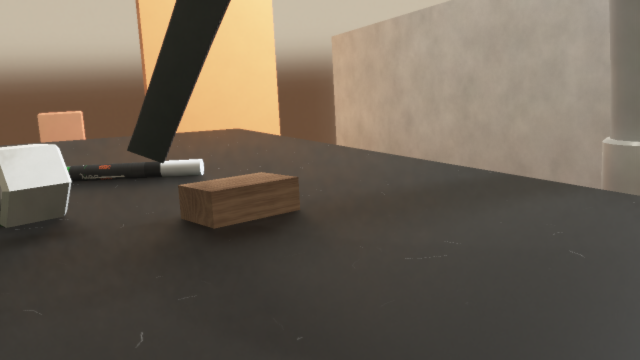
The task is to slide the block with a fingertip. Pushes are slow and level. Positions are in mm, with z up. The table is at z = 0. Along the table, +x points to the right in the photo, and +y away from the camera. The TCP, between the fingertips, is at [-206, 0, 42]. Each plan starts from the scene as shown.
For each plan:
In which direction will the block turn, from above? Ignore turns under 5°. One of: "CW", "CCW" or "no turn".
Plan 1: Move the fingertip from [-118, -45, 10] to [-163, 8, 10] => CW
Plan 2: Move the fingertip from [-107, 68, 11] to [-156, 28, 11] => CCW
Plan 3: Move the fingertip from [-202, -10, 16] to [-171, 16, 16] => CW
